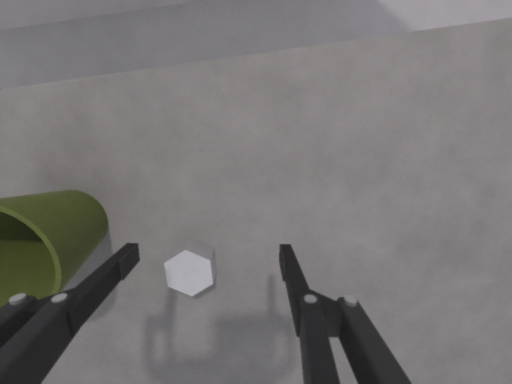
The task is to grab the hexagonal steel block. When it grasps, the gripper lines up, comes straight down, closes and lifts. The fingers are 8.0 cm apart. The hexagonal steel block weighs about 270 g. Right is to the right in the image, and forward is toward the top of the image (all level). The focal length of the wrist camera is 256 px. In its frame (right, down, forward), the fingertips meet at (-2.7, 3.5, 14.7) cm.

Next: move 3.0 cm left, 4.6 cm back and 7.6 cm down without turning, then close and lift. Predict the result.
It's held firmly, and lifts cleanly.

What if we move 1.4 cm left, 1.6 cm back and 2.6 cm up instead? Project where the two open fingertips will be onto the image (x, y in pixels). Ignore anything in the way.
(92, 307) and (256, 307)

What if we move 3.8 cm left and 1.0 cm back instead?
(74, 267) and (213, 268)

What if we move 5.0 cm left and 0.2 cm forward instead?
(50, 249) and (192, 250)

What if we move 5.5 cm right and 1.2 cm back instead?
(236, 269) and (372, 270)

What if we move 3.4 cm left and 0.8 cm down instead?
(87, 245) and (221, 246)

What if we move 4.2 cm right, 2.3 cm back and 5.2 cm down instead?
(224, 245) and (324, 246)

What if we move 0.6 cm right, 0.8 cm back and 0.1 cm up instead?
(151, 263) and (289, 264)

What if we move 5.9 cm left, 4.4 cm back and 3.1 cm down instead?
(83, 287) and (193, 288)
